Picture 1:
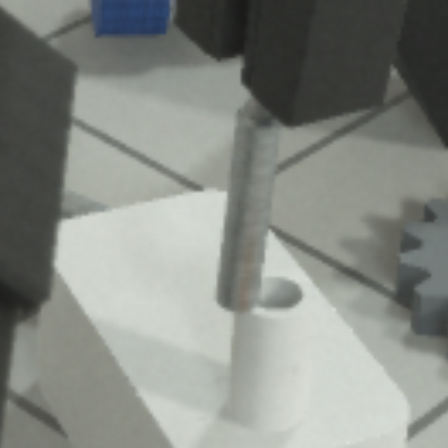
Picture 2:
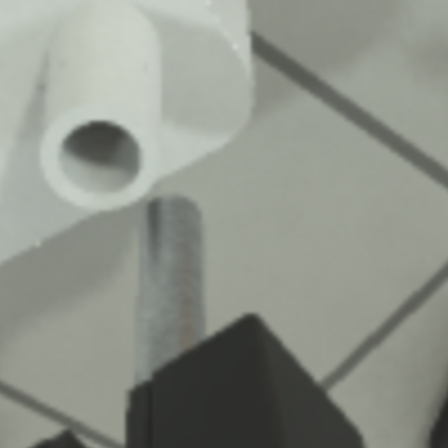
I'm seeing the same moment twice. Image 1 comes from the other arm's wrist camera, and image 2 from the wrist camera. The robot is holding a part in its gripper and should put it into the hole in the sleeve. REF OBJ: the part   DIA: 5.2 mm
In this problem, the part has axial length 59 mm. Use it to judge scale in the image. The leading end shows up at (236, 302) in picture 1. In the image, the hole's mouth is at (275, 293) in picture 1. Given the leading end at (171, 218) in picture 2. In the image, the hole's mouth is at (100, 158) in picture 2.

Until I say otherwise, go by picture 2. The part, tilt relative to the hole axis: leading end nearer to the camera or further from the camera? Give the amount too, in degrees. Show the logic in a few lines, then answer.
If it were straight, the part would be seen about 34° from end-on
It's seen about 32° from end-on
Its rear end leans 34 - 32 = 2° nearer to the camera, so its leading end points further from the camera
Final answer: further, 2°
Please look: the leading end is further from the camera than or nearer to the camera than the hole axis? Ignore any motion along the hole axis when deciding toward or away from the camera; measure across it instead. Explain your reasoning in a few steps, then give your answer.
Picture 2: leading end at (171, 218), hole at (100, 158)
Picture 1: leading end at (236, 302), hole at (275, 293)
Let g be the gap along the axis, d the offset away from picture 2's camera, and s the offset to the right in picture 2
s ≈ 6.0 mm
In picture 2 it looks 4.5 mm out along the axis: 0.54 g + 0.84 d - 0.04 s = 4.5
In picture 1 it looks -1.4 mm out along the axis: 0.81 g + 0.04 d - 0.58 s = -1.4
Solving: g = 2.4 mm, d = 4.1 mm
Final answer: further
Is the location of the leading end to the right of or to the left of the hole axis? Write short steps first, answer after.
Leading end at (171, 218), hole at (100, 158)
Gap along the axis ≈ 2.3 mm
Pushed straight in, it lands at (171, 202)
Its miss has a component of 71.4 px to the right
Scale that way ≈ 11.96 px/mm
Offset = 71.4 / 11.96 = 6.0 mm
Final answer: right
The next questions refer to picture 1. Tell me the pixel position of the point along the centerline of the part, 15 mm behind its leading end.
(249, 196)
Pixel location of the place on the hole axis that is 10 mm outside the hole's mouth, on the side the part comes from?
(280, 224)
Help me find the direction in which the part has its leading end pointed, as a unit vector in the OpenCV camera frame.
[-0.12, 0.88, 0.46]
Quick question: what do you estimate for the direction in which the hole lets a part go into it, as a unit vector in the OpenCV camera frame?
[-0.07, 0.88, 0.47]
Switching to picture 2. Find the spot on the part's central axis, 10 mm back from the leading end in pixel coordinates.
(171, 287)
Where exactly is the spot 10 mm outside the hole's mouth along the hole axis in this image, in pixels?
(97, 229)
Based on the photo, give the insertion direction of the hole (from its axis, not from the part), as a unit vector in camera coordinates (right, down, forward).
[0.00, -0.75, 0.66]
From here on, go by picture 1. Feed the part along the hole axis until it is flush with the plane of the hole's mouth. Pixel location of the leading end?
(235, 318)
